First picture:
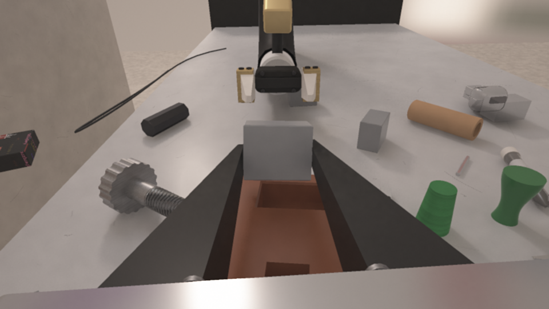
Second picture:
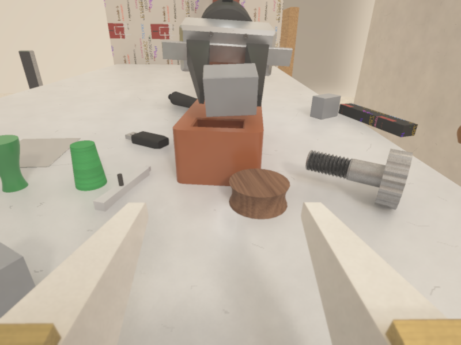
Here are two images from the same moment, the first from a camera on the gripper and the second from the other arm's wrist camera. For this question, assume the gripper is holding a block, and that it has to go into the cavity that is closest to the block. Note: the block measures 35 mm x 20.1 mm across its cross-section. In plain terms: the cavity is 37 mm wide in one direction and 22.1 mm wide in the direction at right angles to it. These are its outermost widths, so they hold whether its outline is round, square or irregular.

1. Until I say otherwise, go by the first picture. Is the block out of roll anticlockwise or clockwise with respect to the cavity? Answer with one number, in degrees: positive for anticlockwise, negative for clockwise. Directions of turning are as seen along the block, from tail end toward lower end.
7
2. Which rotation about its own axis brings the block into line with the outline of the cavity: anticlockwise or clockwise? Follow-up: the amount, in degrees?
Clockwise, 7°
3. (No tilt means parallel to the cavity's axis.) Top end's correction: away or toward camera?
toward
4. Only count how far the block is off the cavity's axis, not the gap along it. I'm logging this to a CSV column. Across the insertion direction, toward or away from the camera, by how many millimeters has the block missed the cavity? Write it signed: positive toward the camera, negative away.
-2.5
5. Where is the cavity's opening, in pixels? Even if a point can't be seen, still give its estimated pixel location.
(292, 194)
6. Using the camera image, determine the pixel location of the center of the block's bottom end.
(276, 175)
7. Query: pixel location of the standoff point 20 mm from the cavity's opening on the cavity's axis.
(292, 164)
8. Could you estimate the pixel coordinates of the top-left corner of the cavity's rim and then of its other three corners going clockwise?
(262, 181), (324, 184), (326, 209), (256, 205)
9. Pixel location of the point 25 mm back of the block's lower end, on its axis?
(277, 130)
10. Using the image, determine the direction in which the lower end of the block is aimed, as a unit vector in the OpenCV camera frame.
[-0.02, 0.97, 0.22]
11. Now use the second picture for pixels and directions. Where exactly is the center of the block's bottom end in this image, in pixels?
(230, 108)
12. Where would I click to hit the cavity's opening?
(218, 122)
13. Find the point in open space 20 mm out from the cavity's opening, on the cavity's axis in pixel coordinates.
(218, 95)
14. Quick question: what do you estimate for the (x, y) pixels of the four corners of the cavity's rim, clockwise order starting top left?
(197, 117), (244, 119), (242, 128), (191, 126)
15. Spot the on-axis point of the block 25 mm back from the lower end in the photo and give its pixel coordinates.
(230, 75)
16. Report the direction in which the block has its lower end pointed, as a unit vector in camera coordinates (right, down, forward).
[0.02, 0.72, 0.70]
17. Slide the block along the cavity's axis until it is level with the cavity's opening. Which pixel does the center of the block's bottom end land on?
(230, 124)
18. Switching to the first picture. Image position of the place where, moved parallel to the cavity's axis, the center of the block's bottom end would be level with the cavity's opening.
(276, 191)
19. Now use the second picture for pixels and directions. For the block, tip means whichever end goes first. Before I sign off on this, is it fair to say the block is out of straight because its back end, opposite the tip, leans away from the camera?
No
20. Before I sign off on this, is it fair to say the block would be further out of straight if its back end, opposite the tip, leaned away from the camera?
No
